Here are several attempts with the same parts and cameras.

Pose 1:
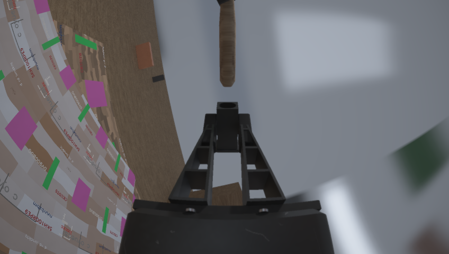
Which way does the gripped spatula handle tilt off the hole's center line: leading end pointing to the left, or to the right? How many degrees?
0.0°

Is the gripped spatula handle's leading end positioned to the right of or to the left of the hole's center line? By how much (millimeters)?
0 mm

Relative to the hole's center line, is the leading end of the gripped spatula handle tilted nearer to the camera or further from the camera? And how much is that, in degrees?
0.0°

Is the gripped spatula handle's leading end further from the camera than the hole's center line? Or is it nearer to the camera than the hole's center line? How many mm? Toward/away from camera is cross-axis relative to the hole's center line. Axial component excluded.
0 mm

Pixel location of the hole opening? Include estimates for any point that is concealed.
(227, 105)

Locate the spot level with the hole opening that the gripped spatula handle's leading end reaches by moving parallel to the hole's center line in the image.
(227, 105)

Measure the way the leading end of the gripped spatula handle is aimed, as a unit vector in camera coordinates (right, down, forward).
[0.01, 0.85, 0.52]

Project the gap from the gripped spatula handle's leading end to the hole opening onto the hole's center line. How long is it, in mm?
15 mm

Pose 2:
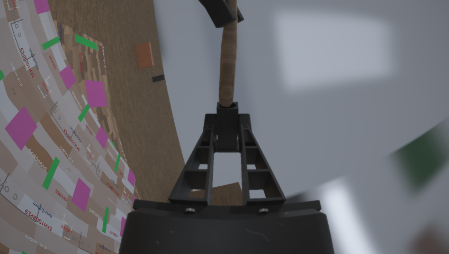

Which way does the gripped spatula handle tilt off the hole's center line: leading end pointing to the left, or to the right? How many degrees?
3.3° left

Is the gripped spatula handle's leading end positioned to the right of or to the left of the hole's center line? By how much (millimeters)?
1 mm left

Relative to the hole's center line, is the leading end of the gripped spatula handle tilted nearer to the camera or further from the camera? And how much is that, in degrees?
0.3° further

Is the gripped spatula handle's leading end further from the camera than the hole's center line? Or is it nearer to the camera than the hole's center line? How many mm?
1 mm nearer

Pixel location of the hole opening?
(227, 105)

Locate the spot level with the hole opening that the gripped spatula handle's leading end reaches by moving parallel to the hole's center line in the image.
(225, 105)

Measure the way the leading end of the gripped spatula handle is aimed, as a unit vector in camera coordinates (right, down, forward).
[-0.05, 0.85, 0.52]

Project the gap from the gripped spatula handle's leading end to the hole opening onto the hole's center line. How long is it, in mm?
0 mm

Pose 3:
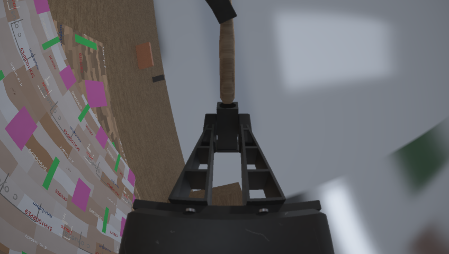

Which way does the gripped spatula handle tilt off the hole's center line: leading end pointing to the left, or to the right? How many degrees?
0.3° right

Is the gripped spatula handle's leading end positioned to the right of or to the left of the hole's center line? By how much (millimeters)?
0 mm

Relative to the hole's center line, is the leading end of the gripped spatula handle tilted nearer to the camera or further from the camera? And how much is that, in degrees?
7.2° nearer

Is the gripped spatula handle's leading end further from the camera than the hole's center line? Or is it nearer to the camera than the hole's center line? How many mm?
2 mm nearer

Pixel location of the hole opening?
(227, 105)

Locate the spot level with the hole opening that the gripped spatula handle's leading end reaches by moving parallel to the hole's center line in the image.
(227, 106)

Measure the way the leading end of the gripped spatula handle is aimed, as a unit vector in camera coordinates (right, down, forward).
[0.01, 0.91, 0.41]

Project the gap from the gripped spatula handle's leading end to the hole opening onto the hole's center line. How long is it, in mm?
3 mm

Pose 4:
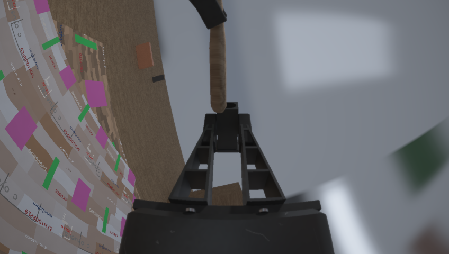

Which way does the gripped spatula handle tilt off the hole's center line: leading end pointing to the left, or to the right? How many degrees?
0.0°

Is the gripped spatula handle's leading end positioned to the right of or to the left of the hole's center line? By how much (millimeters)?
6 mm left

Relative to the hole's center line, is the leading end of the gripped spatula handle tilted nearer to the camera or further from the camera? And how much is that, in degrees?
8.3° nearer

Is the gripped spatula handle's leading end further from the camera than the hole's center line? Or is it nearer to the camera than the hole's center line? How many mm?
13 mm nearer

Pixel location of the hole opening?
(227, 105)

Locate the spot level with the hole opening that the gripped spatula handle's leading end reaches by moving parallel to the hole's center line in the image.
(218, 113)

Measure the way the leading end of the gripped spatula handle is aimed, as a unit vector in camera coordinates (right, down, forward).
[0.01, 0.92, 0.39]

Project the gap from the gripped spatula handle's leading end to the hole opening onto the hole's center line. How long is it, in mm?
1 mm

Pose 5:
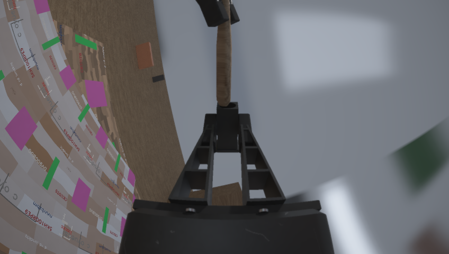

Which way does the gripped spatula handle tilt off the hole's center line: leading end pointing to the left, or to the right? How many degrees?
0.9° left

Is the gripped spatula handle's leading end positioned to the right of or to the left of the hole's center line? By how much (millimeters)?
3 mm left

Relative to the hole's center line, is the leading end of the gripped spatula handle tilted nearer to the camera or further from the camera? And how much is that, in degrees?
1.9° nearer

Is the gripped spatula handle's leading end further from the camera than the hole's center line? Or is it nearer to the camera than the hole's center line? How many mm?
0 mm

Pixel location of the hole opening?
(227, 105)

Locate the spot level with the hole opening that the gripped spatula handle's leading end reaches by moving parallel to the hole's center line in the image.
(223, 105)

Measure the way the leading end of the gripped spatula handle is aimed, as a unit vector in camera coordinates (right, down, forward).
[-0.01, 0.87, 0.49]

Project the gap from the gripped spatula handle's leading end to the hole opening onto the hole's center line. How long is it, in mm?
0 mm

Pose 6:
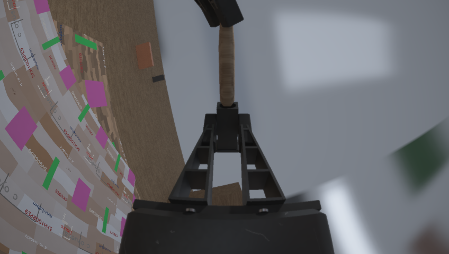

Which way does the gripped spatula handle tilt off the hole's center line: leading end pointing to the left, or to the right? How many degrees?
0.5° right

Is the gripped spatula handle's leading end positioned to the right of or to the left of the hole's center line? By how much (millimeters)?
0 mm

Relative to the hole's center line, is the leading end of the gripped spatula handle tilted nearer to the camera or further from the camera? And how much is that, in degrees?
0.2° further

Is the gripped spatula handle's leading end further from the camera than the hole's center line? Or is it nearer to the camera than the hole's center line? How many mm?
0 mm

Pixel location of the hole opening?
(227, 105)

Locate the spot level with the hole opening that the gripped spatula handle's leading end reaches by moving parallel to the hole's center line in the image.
(227, 105)

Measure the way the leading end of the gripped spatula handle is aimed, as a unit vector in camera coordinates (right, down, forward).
[0.01, 0.85, 0.52]

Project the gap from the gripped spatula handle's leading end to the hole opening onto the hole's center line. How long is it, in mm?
0 mm
